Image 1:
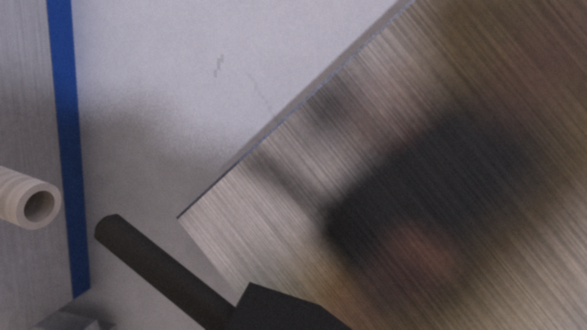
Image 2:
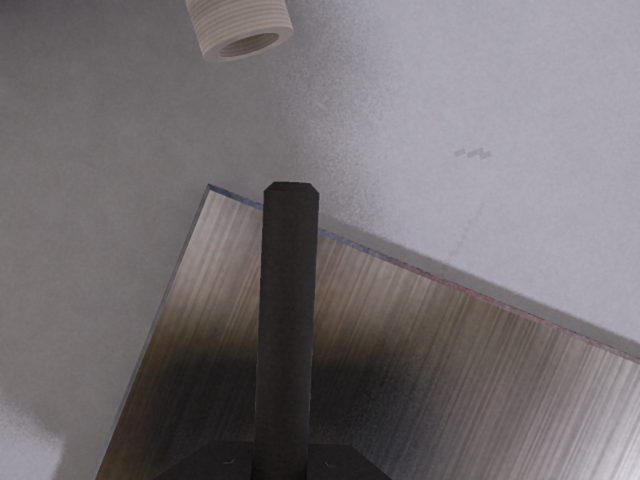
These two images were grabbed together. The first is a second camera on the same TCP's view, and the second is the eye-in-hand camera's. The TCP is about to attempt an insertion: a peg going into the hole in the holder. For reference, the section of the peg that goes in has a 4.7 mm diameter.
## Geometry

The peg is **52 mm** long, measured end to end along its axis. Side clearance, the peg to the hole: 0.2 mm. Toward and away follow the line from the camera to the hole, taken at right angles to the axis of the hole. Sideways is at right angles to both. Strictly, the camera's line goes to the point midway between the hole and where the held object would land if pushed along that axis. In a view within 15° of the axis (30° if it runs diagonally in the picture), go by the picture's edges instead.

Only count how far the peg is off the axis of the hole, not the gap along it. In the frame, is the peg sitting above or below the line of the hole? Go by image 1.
Above
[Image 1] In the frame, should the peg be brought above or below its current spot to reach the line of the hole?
Below
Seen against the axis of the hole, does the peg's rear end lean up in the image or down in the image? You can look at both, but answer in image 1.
down
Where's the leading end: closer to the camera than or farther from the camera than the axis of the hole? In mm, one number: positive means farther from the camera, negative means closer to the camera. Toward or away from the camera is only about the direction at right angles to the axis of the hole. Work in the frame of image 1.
1.2
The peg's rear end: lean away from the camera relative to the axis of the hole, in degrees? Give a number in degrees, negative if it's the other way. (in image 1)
13
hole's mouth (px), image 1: [39, 206]
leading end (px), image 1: [103, 223]
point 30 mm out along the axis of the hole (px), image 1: [200, 269]
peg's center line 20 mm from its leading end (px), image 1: [205, 306]
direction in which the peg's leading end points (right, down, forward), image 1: [-0.81, -0.55, 0.20]
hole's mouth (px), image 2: [248, 45]
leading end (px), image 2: [292, 182]
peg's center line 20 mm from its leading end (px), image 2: [282, 415]
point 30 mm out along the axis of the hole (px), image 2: [358, 393]
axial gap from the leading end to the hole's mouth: 11.5 mm
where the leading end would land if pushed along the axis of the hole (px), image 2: [250, 49]
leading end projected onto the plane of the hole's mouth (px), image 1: [49, 202]
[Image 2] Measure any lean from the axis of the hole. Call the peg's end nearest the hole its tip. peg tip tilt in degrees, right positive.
20
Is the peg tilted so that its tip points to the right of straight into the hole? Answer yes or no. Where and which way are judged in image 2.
yes
